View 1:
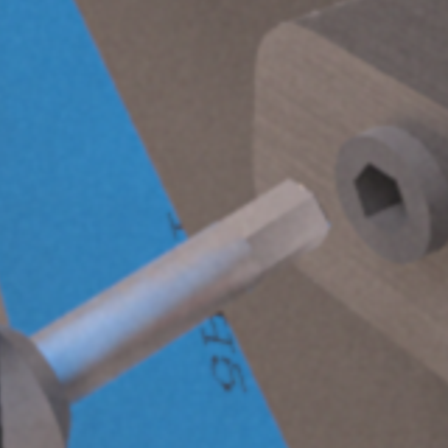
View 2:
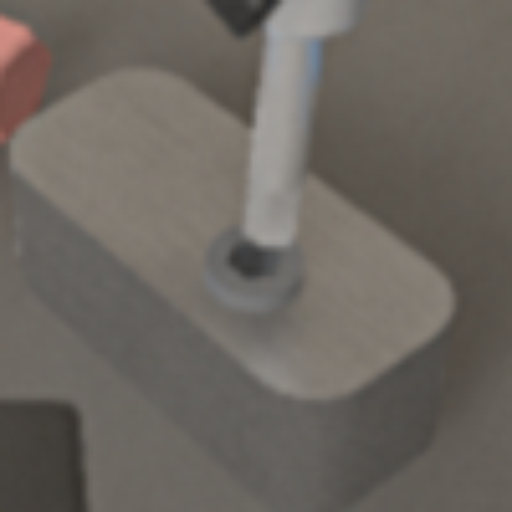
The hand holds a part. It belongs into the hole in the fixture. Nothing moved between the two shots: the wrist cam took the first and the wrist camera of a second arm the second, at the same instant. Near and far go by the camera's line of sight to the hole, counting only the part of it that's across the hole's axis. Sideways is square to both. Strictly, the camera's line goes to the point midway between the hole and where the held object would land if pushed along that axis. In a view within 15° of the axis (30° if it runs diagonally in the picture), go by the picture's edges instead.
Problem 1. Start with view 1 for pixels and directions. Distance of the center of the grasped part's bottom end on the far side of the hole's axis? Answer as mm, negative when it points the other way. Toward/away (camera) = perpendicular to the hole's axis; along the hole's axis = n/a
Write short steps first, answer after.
View 1: leading end at (307, 209), hole at (380, 199)
View 2: leading end at (269, 233), hole at (255, 259)
Let g be the gap along the axis, d the offset away from view 1's camera, and s the offset downward in view 1
s ≈ -2.1 mm
In view 1 it looks 7.3 mm out along the axis: 0.81 g + 0.59 d = 7.3
In view 2 it looks 2.0 mm across the axis (right is positive): 1.0 d + 0.04 s = 2.0
Solving: g = 7.5 mm, d = 2.1 mm
Final answer: 2.1
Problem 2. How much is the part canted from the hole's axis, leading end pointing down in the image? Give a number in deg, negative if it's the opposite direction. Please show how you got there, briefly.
Leading end at (307, 209)
30 mm back along its center line: (82, 351)
If it were straight, that would be at (72, 312)
The difference has a component of 40.2 px down in the image
At about 10.58 px/mm, that's 40.2 / 10.58 = 3.8 mm
Its tail end leans asin(3.8 / 30) = 7° that way, so its leading end points up in the image
Final answer: -7
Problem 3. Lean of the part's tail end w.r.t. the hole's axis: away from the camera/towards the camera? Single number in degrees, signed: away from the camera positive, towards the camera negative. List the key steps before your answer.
If it were straight, the part would be seen about 56° from end-on
It's seen about 61° from end-on
Its tail end leans 61 - 56 = 5° away from the camera, so its leading end points towards the camera
Final answer: 5
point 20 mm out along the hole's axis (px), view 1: (233, 265)
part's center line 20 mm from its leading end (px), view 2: (285, 116)
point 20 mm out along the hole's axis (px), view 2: (257, 157)
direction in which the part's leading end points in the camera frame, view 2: [-0.02, 0.81, 0.59]
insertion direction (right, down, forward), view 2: [0.07, 0.74, 0.67]
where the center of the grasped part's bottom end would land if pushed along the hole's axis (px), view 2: (268, 270)
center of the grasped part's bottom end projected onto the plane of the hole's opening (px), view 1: (361, 186)
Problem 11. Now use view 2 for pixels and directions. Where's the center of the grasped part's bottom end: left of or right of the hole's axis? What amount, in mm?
2.0 mm right
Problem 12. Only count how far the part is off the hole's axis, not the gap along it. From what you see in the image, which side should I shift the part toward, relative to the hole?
The left
